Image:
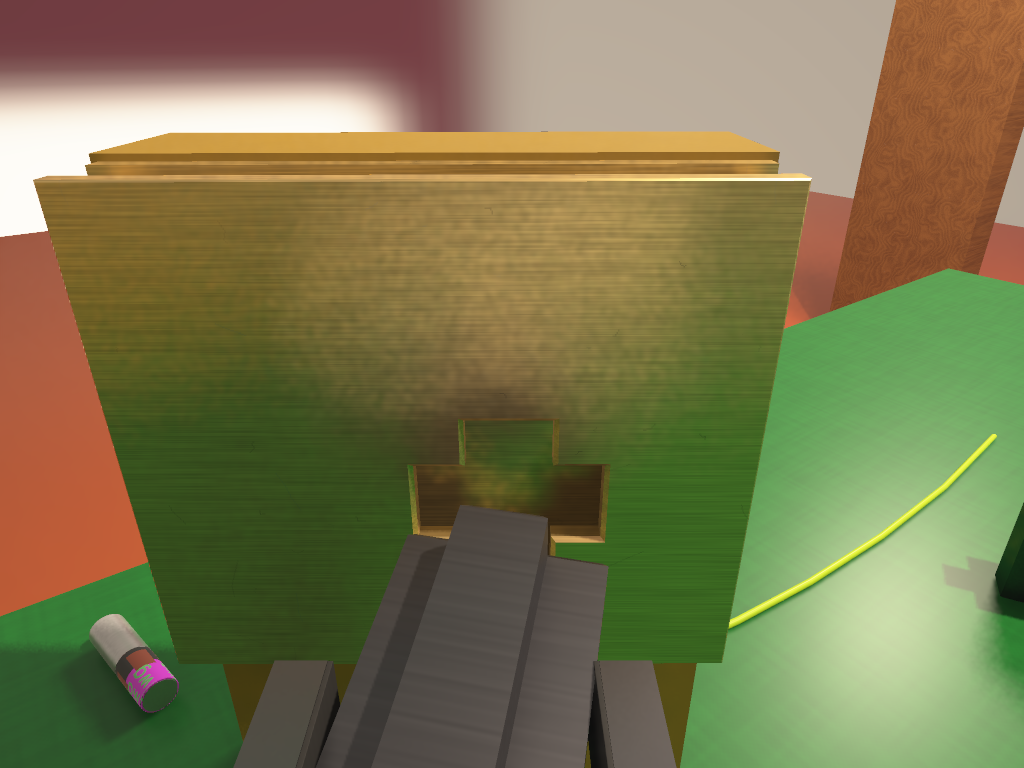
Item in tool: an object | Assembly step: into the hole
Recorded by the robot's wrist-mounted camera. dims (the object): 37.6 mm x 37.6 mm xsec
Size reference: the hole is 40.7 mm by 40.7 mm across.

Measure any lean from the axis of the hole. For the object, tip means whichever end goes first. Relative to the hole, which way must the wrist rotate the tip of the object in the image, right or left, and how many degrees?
Left, 12 degrees
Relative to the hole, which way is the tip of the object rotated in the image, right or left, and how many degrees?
Right, 12 degrees
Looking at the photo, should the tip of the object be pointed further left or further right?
It should be pointed further left.
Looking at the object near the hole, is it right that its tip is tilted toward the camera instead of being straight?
Yes
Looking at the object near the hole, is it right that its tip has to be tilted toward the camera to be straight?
No
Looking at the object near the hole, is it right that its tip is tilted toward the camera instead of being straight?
Yes
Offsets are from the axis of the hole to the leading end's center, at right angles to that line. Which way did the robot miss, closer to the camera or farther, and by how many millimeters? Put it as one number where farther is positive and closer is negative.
+1 mm
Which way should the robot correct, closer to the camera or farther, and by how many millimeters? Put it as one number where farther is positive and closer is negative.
-1 mm
